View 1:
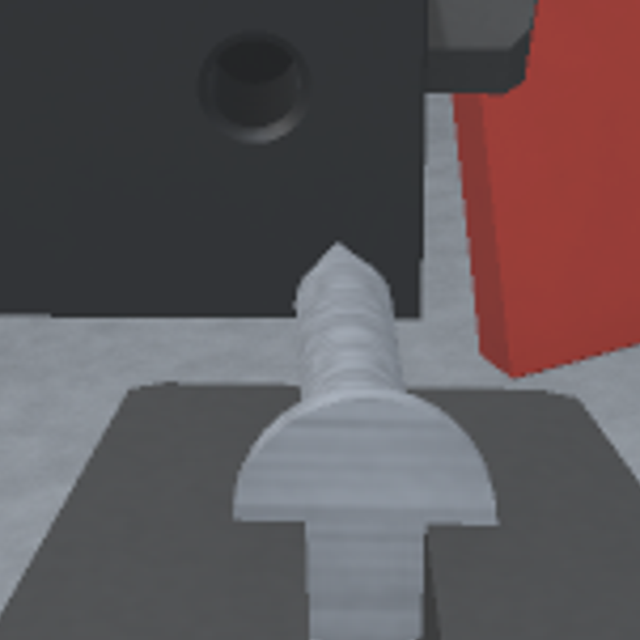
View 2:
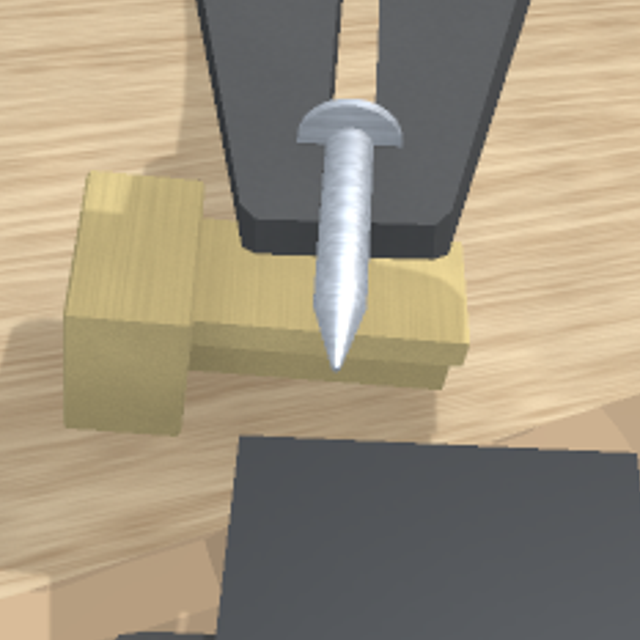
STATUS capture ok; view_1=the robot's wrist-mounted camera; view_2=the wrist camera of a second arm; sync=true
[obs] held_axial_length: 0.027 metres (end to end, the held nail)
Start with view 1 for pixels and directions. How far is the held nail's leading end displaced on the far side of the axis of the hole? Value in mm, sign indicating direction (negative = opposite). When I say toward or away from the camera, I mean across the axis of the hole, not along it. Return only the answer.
4
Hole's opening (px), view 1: (254, 87)
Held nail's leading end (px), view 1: (338, 250)
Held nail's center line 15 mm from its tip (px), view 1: (351, 385)
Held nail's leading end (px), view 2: (336, 369)
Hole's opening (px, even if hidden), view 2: (385, 527)
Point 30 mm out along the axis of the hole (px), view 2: (394, 213)
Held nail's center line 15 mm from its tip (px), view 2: (344, 230)
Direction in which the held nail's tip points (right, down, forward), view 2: [-0.03, 0.70, -0.72]
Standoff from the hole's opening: 16 mm
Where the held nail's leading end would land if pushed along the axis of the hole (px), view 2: (325, 550)
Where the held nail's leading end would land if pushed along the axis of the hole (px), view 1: (327, 144)
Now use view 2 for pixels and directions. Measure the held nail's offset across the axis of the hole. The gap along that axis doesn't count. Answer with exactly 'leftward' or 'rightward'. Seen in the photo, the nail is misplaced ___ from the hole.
leftward
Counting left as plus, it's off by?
4 mm
